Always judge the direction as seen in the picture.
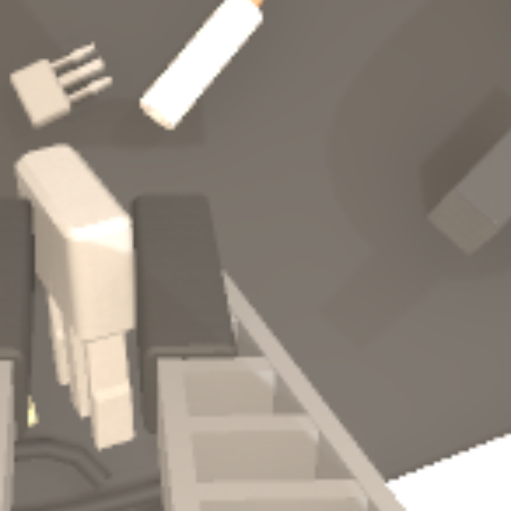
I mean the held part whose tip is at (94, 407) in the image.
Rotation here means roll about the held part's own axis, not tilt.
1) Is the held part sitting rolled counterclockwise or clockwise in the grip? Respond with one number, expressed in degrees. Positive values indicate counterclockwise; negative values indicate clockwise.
19.4
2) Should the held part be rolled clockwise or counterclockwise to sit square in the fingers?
clockwise
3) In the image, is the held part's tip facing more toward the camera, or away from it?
away
